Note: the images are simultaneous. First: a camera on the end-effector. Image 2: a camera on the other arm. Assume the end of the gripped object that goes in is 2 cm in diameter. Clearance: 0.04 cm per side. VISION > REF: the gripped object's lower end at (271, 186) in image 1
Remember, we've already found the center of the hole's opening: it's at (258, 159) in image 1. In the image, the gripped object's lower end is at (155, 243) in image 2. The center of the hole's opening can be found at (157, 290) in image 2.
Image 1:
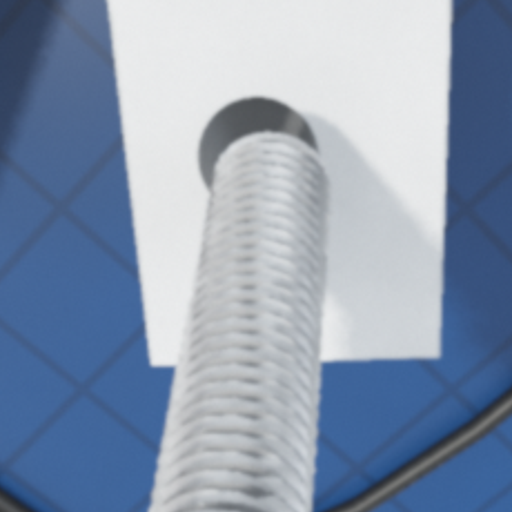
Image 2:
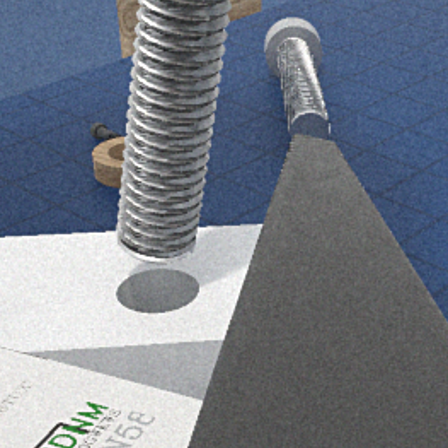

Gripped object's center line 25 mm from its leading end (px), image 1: (260, 275)
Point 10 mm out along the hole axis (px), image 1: (256, 180)
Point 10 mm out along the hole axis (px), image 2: (154, 256)
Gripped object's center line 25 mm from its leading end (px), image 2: (166, 153)
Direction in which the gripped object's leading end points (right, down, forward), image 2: [-0.20, 0.80, 0.56]
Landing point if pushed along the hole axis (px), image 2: (159, 284)
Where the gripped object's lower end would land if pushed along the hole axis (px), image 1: (273, 160)
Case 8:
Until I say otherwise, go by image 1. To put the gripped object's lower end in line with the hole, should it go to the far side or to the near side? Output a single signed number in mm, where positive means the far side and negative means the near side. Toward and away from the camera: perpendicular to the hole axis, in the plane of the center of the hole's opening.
0
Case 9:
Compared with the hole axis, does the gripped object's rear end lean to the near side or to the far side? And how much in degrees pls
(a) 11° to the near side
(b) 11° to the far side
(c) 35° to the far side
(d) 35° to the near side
b
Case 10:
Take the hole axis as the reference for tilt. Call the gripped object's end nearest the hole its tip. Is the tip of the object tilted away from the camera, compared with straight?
No
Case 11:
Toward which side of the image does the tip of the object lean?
Right
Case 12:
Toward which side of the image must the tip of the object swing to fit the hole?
Left
